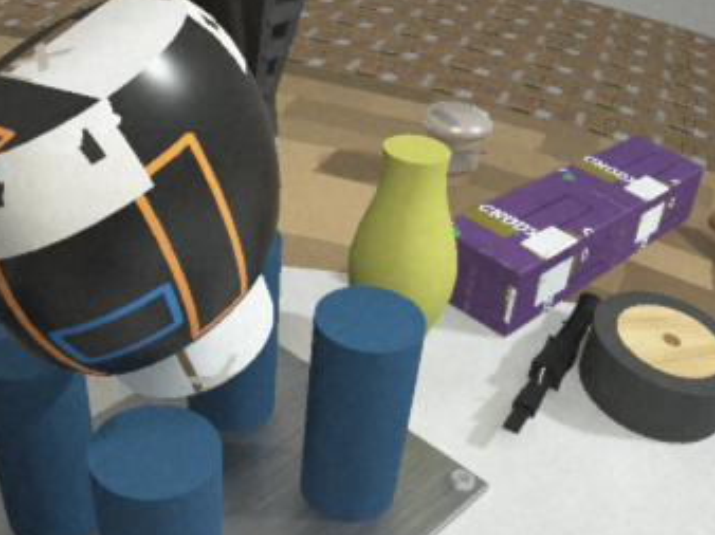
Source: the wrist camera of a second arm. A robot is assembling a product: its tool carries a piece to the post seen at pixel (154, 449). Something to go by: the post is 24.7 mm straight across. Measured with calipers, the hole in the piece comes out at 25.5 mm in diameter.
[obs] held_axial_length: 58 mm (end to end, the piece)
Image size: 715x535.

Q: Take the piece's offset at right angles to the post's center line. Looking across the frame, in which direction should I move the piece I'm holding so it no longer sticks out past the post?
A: To the left.

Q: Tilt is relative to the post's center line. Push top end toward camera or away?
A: away

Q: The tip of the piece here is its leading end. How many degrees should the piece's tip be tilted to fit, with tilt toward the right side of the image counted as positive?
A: -18°

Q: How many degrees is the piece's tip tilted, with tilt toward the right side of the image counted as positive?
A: 18°

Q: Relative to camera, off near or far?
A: Far

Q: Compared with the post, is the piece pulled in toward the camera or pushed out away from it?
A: Pushed out

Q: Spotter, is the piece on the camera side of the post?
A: No
